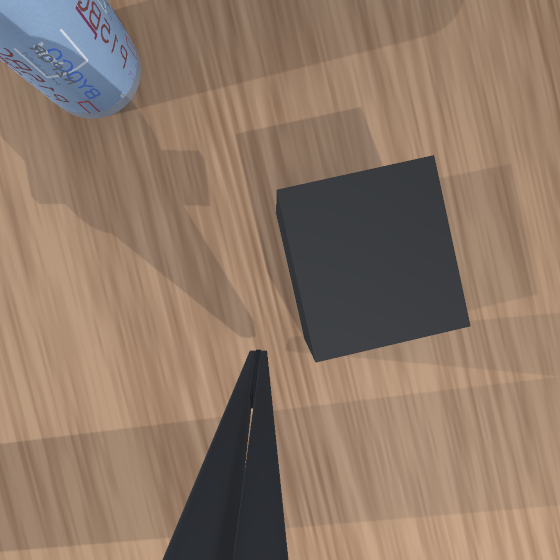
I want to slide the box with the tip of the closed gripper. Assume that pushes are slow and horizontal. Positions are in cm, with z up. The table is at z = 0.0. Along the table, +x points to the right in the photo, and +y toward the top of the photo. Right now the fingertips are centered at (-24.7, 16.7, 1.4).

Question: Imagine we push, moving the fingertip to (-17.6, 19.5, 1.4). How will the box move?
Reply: It slides, and turns counterclockwise by about 35° (seen from above).

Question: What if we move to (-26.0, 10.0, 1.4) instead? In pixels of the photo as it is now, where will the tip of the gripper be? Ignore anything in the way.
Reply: (239, 460)
